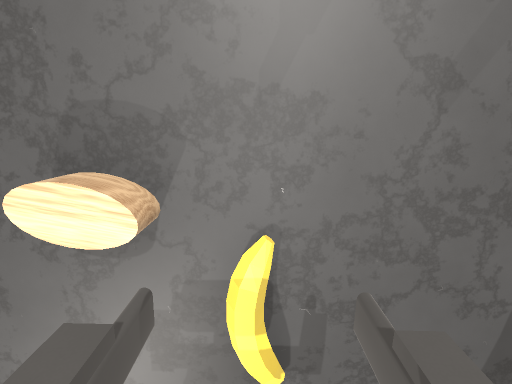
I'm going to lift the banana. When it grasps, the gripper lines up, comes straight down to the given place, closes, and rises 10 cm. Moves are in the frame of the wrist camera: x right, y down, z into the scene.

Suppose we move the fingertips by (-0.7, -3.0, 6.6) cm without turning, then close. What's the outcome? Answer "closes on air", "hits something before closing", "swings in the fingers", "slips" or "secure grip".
closes on air

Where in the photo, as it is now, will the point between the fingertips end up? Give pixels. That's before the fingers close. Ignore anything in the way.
(245, 227)

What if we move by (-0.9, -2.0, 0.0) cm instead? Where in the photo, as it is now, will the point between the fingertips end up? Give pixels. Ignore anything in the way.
(234, 268)

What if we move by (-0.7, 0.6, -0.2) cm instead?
(238, 323)

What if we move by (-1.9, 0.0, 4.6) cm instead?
(225, 279)

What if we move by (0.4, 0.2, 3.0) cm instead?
(260, 290)

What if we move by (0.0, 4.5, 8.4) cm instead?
(254, 320)

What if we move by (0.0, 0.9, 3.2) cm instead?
(254, 301)

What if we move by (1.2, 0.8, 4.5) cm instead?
(273, 292)

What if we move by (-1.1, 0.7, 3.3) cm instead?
(236, 298)
